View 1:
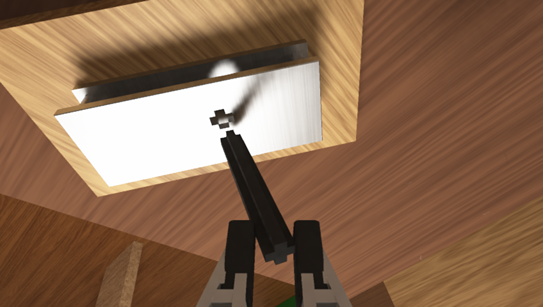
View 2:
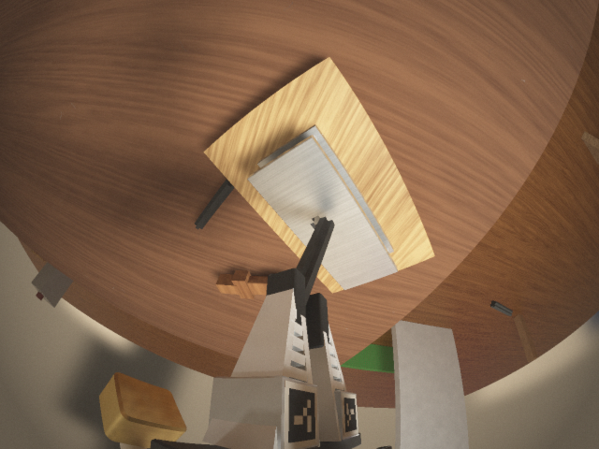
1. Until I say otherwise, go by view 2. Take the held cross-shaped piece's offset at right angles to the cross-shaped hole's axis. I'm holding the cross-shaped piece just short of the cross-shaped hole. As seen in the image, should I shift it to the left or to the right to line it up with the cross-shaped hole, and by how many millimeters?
To the left, 3.6 mm
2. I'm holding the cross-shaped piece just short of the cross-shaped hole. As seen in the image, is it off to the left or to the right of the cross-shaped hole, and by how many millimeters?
To the right, 3.6 mm
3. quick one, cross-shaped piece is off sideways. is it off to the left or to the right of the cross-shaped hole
to the right
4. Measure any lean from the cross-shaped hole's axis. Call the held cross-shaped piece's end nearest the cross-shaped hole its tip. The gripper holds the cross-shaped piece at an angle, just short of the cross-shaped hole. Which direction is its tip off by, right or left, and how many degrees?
Right, 9 degrees
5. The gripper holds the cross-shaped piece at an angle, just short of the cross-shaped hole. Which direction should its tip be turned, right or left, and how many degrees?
Left, 9 degrees
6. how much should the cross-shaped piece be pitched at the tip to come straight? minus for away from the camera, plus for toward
+7°
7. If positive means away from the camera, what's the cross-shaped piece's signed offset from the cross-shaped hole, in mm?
-5.2 mm
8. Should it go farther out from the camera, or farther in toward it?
Farther out from the camera, 5.2 mm.
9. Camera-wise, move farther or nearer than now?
Farther
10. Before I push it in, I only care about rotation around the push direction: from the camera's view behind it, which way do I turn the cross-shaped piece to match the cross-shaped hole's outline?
Counterclockwise
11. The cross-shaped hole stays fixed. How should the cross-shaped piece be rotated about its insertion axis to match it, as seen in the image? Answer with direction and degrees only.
counterclockwise 8 degrees
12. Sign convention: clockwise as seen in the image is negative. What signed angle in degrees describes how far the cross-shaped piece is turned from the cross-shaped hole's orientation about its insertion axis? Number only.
-8
